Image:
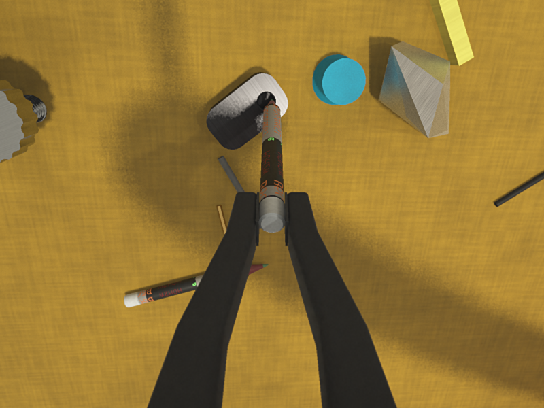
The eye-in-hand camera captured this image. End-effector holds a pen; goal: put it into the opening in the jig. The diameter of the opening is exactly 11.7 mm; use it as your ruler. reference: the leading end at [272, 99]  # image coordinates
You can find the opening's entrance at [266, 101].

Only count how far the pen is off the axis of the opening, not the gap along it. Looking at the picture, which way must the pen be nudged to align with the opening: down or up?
Down
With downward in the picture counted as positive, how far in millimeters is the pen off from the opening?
-1.2 mm
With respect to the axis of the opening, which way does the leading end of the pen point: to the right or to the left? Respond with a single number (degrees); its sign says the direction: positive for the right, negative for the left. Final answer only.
+5
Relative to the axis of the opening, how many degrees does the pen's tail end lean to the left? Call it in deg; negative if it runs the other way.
+5
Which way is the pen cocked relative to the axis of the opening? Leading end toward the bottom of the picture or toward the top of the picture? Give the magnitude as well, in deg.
17° up
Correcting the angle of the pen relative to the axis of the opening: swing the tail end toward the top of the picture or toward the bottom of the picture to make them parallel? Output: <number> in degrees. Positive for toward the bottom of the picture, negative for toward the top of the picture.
-17
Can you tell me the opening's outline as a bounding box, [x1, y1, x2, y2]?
[257, 92, 274, 110]
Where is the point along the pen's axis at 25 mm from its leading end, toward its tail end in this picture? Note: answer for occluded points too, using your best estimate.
[272, 115]
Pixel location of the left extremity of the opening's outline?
[257, 101]
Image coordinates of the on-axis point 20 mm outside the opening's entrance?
[269, 105]
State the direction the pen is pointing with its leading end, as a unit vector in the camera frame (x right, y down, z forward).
[0.00, -0.63, 0.78]
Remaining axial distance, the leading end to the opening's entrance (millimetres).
Unclear when looking along the axis: roughly 0 to 8 mm. A look from the side would settle it.
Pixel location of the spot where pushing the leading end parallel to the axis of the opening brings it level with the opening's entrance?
[271, 99]
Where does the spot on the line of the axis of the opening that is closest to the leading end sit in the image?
[266, 101]
